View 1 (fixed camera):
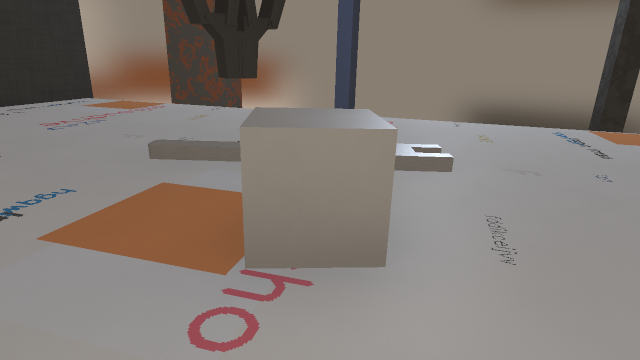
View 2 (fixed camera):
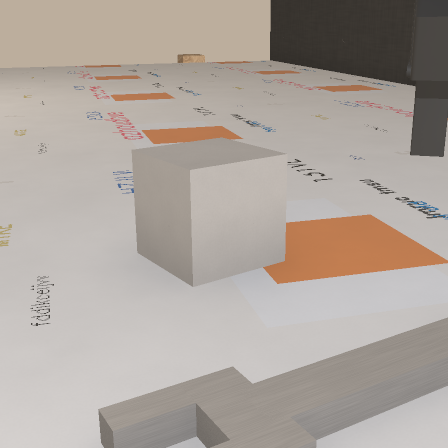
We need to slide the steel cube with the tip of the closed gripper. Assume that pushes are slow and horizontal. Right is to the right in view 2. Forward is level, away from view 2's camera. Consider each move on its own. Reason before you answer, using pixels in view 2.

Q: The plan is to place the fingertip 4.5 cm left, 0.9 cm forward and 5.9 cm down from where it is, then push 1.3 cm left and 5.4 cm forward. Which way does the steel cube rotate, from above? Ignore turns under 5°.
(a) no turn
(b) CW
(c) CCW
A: Center of mass: (208, 205)
Path: (309, 275) to (273, 236)
Looking along the push, its line passes 3.6 cm right of the center of mass.
Pushing on the right turns it counterclockwise.
Answer: c

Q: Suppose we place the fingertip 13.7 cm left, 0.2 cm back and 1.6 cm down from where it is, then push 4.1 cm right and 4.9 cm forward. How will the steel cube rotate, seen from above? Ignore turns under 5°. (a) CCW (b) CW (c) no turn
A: Center of mass: (208, 205)
Path: (98, 193) to (200, 165)
The line of the push goes through the center of mass.
That leaves almost no lever to turn it.
Answer: c

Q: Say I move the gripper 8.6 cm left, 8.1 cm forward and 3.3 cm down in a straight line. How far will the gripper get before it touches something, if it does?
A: Path of the gripper's tip: (426, 150) to (221, 181)
Height above the table: 6.7 cm to 3.4 cm
After 6.7 cm, a finger hits the steel cube at (286, 168).
Answer: About 6.7 cm
